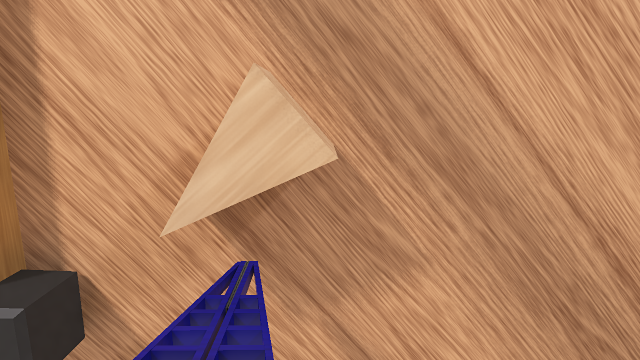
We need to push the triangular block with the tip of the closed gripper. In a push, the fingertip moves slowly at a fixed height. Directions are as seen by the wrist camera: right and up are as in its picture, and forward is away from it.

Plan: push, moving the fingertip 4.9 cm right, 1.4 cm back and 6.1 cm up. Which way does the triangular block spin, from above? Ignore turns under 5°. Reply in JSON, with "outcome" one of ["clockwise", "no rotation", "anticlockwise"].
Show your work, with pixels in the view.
The push goes from (248, 265) to (361, 124).
In the view, it goes mostly up.
The center of mass is at (258, 148). Projected to the push's height, it's at (254, 151).
The push's line passes right of the center of mass.
Pushing up, right of the center of mass, turns it counterclockwise.
Answer: {"outcome": "anticlockwise"}

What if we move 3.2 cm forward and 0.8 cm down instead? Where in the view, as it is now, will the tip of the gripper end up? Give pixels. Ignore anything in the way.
(260, 266)

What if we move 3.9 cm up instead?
(248, 179)

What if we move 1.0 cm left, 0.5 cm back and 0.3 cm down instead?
(221, 275)

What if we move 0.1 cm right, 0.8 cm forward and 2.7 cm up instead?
(254, 204)

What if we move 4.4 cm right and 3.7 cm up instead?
(345, 181)
